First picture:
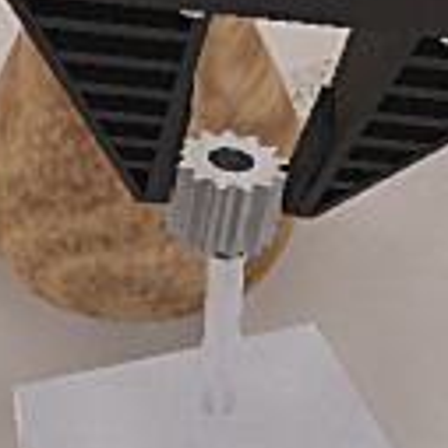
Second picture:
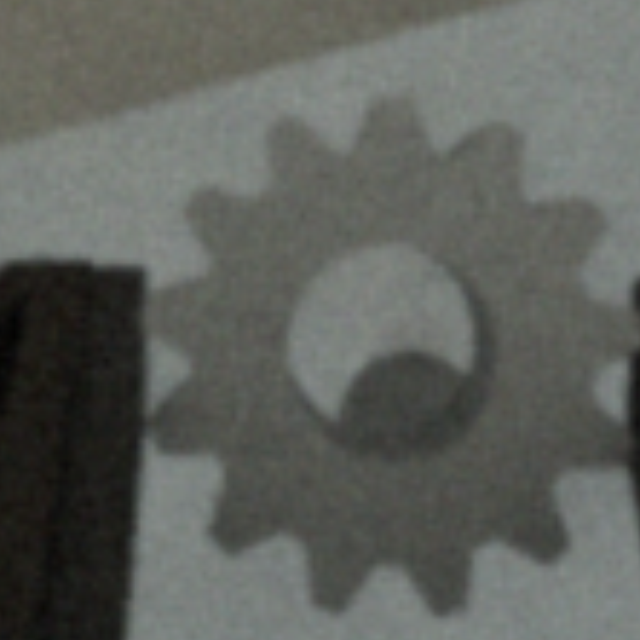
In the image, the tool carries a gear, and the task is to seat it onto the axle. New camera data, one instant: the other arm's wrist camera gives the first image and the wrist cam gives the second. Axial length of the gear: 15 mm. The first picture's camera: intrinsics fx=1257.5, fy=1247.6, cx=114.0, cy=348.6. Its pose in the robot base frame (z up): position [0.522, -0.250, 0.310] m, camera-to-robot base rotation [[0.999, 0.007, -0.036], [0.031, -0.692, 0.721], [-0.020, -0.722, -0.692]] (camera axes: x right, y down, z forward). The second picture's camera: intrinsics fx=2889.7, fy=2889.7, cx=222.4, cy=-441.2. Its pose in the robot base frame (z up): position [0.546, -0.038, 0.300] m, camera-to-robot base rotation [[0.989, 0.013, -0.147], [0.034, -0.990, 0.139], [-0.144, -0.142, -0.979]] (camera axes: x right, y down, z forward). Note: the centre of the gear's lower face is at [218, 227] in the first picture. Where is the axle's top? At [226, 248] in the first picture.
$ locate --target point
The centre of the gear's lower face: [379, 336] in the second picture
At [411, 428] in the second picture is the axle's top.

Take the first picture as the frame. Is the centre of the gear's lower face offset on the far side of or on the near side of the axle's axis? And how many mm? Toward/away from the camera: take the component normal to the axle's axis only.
far side, 4 mm
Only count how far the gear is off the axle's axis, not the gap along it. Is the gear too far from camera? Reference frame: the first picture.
Yes
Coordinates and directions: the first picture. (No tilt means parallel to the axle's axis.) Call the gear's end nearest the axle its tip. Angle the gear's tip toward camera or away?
away
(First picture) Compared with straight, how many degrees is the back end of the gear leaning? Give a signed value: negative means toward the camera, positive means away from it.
+5°
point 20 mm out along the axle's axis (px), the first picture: [230, 163]
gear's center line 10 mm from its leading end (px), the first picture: [226, 183]
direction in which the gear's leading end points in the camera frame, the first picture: [-0.11, 0.77, 0.63]
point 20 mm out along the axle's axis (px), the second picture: [373, 500]
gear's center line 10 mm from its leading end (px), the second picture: [387, 346]
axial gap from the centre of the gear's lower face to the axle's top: 2 mm
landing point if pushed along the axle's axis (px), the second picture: [382, 332]
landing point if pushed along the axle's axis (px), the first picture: [217, 234]
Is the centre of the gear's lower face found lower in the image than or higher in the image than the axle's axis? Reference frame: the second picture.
higher
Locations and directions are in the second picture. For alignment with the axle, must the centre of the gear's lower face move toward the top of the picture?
no
